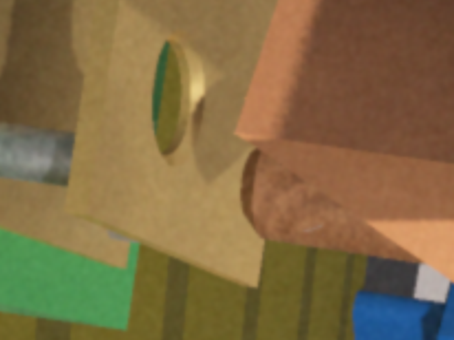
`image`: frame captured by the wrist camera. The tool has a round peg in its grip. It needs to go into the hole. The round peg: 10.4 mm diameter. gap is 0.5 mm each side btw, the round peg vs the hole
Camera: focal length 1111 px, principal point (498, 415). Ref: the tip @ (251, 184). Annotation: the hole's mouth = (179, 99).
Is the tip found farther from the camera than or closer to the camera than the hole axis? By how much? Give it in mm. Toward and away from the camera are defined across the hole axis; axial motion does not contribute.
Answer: Closer, 1 mm
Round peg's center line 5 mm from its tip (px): (299, 191)
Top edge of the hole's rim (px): (183, 41)
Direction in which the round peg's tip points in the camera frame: [-0.99, -0.16, 0.06]
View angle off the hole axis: 68 degrees
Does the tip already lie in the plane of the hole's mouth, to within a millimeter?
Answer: No
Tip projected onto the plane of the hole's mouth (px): (168, 173)
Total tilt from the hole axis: 1 degree
